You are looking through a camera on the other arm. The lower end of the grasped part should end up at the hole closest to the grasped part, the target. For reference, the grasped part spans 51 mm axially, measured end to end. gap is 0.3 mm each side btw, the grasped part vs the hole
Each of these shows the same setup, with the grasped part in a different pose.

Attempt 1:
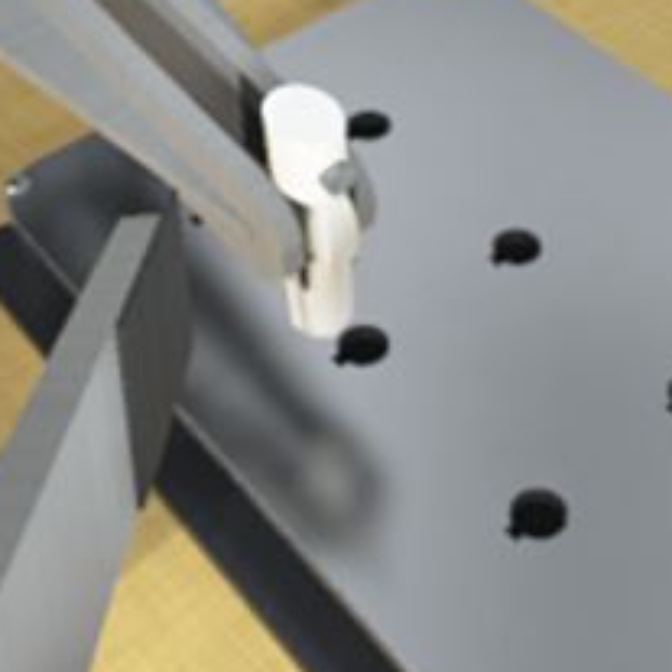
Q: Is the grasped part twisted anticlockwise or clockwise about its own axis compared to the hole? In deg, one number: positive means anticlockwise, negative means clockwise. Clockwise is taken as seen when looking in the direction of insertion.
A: -1
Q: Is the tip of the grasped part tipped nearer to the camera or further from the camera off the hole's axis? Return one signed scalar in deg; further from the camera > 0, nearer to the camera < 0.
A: 1
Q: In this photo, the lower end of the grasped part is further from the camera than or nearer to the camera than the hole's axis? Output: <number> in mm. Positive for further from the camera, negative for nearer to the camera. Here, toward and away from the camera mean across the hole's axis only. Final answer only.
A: -8.2
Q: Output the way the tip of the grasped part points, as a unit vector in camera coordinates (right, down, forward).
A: [0.03, 0.71, 0.70]

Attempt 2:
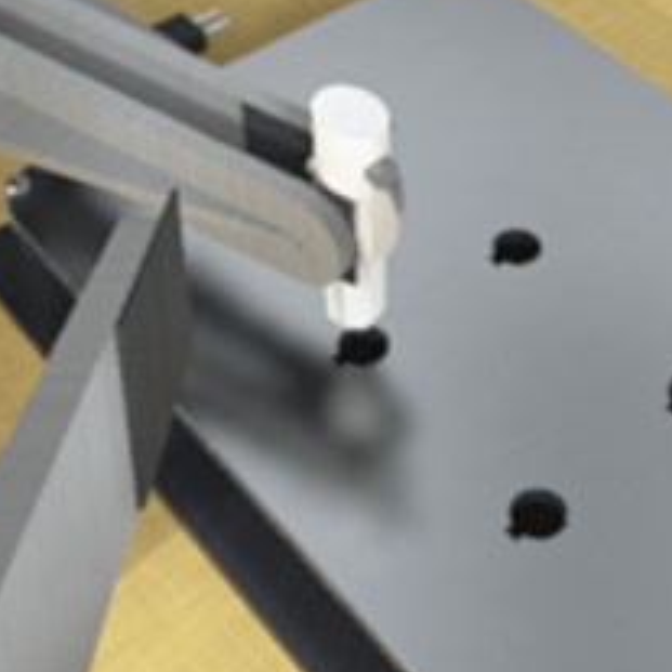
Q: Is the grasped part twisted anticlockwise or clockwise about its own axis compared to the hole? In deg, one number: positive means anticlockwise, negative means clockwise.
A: 0
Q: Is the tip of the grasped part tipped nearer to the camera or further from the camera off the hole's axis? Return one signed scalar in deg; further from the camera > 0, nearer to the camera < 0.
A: 0
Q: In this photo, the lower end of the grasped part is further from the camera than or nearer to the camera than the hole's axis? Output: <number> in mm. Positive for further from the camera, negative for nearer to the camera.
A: 0.2
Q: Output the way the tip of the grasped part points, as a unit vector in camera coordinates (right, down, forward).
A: [0.00, 0.72, 0.69]

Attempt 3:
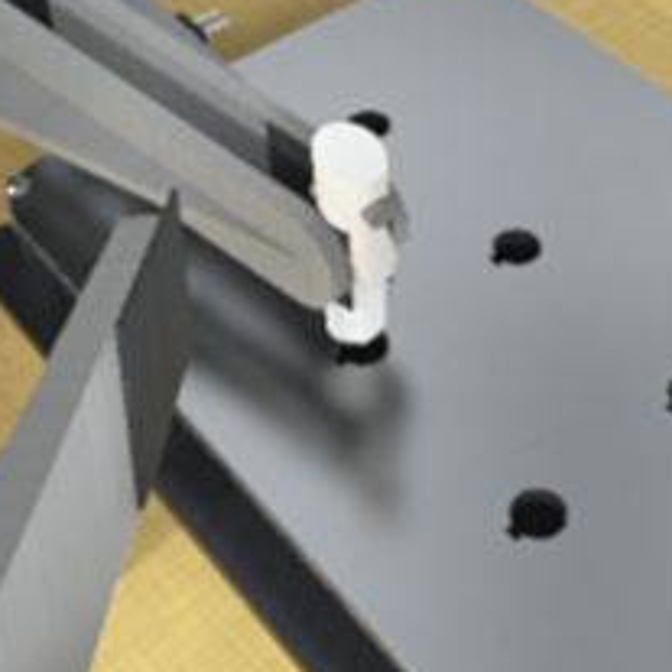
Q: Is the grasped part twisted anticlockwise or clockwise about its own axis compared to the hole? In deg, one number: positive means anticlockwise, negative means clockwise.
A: -4
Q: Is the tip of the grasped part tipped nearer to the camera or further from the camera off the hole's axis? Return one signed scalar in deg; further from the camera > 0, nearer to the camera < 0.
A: 5
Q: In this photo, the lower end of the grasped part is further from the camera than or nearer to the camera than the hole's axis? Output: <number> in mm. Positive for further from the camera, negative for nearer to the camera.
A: 2.7
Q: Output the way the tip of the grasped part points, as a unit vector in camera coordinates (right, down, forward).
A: [0.00, 0.66, 0.75]

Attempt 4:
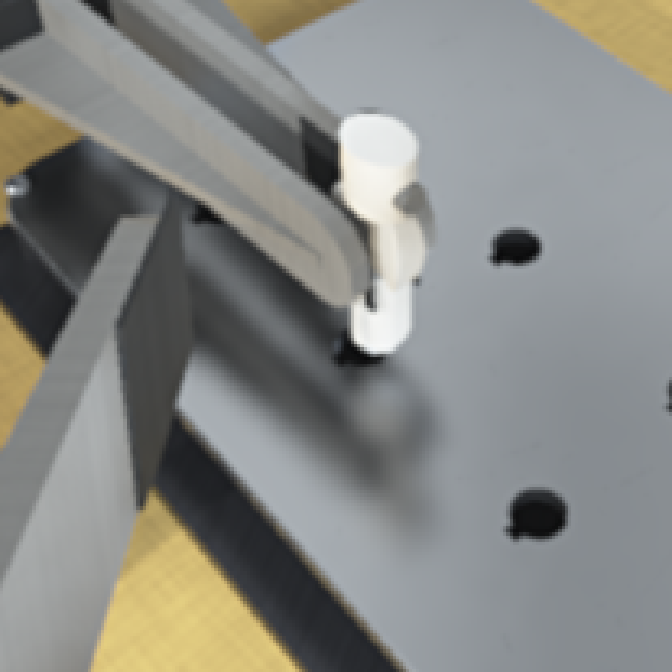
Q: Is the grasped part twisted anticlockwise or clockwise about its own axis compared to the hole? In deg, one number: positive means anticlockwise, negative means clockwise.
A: 1
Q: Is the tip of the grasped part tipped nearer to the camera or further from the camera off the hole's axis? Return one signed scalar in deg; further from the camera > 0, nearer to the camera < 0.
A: 0
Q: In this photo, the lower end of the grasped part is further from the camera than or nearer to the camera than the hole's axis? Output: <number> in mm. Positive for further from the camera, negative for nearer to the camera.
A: -3.1
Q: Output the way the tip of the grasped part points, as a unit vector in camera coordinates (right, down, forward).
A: [0.00, 0.73, 0.69]
